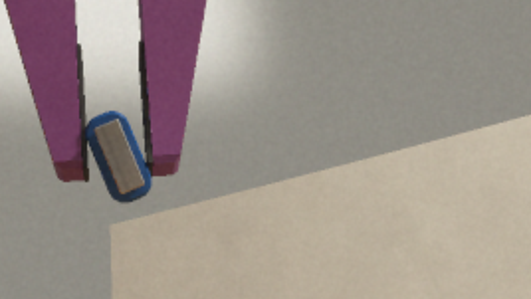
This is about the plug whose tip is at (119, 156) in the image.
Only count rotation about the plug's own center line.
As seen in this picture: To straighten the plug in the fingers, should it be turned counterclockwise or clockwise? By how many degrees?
Clockwise, 19 deg
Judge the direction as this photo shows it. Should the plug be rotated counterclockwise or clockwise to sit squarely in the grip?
Clockwise
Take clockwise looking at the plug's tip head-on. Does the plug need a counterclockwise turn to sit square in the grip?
No
